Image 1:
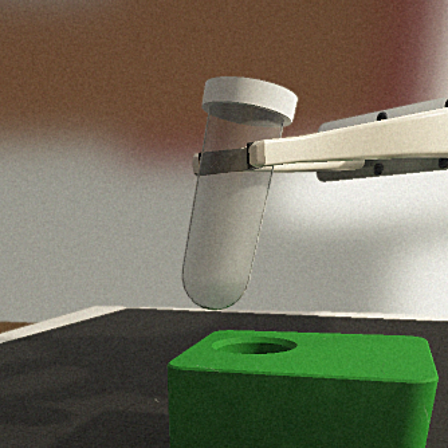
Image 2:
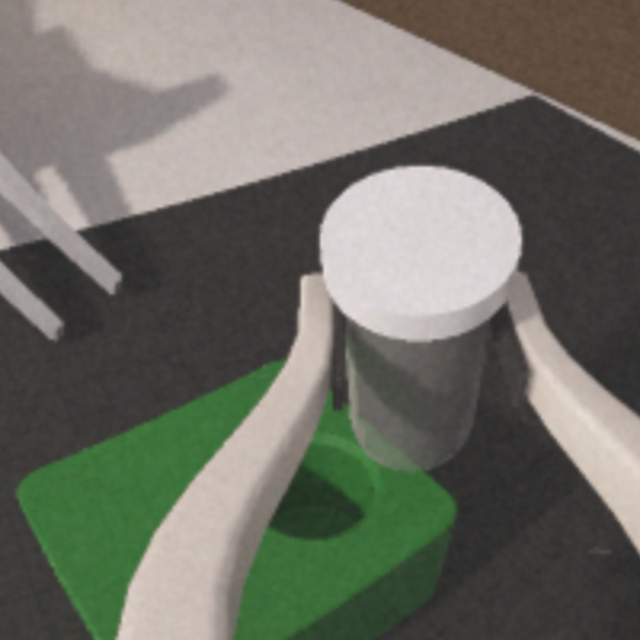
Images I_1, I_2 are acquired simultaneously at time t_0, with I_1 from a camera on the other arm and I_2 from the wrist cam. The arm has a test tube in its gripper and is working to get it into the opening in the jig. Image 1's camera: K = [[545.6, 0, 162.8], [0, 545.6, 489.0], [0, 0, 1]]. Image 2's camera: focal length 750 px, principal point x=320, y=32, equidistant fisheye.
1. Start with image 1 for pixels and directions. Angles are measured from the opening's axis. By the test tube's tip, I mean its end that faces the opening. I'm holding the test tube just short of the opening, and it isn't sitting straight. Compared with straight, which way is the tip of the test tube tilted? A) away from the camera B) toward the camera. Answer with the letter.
B
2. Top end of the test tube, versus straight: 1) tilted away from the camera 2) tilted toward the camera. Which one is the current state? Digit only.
1
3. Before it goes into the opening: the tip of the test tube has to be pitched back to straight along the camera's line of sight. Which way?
Away from the lens
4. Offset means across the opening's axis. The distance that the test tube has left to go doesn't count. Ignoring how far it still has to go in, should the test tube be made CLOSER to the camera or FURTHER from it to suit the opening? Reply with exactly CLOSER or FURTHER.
CLOSER
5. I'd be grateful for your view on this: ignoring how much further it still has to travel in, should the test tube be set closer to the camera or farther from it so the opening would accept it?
closer
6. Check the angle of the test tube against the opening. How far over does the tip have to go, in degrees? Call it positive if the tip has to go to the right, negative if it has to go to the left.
+11°
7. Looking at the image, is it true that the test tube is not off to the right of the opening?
Yes
